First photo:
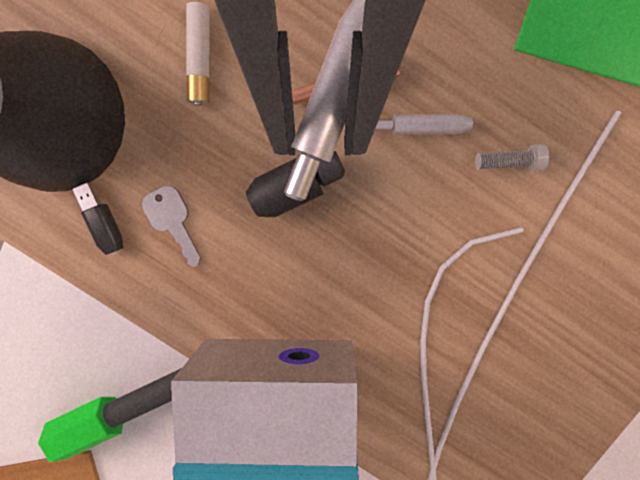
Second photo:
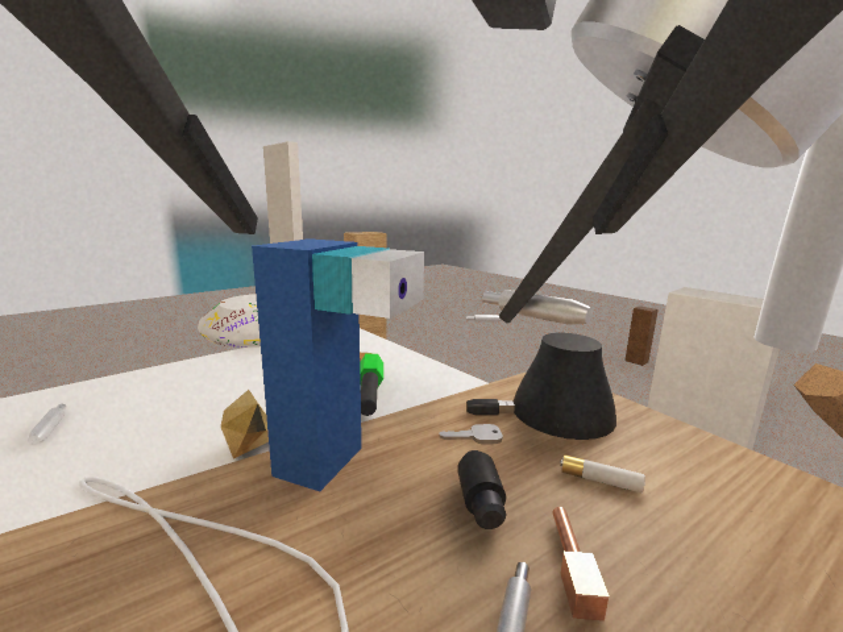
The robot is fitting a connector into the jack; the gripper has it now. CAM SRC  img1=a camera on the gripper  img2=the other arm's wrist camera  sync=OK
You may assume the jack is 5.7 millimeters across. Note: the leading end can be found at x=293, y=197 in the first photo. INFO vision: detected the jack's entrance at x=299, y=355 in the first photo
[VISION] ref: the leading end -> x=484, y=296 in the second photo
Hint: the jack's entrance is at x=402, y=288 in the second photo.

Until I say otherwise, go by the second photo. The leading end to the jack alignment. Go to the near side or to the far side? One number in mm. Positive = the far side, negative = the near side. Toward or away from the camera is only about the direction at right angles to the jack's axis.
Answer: -1.1
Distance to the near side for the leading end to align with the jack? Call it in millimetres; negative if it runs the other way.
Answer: 1.1
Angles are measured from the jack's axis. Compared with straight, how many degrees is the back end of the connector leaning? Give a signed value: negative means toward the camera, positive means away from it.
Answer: -22°
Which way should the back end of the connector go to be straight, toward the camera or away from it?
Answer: Away from the camera, by 22°.
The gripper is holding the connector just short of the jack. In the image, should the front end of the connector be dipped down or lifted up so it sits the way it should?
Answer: down
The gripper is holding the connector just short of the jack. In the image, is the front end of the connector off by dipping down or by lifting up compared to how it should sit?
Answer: up
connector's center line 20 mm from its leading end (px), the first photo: x=324, y=117
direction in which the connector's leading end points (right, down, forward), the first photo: [-0.37, 0.91, 0.16]
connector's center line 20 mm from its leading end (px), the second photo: x=523, y=303
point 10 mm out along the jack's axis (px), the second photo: x=422, y=290
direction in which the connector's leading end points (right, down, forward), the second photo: [-0.73, -0.18, 0.66]
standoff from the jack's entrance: 39.7 mm
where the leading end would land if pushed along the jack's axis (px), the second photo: x=403, y=288
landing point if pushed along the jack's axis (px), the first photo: x=294, y=355
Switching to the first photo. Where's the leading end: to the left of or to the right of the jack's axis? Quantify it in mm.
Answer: 1.1 mm left
